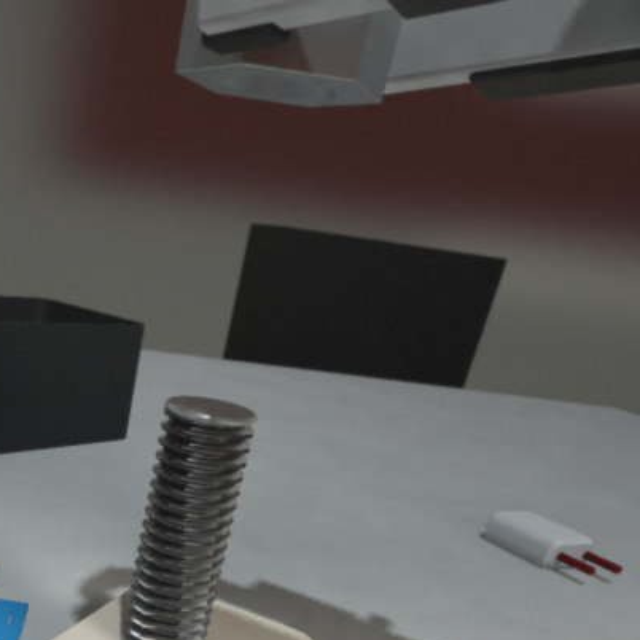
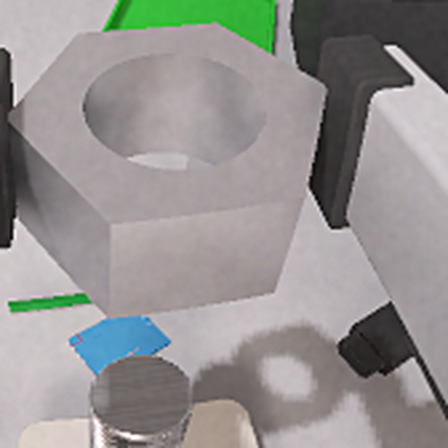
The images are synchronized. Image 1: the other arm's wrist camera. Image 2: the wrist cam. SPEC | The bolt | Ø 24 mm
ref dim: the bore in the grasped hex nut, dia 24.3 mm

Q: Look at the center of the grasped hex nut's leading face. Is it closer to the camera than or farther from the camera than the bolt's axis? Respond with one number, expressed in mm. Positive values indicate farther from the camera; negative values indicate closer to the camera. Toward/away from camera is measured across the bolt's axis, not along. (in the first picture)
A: 0.0
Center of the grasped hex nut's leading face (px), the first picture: (278, 88)
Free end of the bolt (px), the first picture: (211, 406)
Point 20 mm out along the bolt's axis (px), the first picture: (228, 324)
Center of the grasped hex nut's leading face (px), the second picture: (165, 206)
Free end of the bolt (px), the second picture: (142, 394)
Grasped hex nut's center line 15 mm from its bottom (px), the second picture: (172, 135)
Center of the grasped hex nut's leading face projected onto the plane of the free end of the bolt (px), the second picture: (142, 394)
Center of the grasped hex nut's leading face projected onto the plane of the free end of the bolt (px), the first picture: (211, 406)
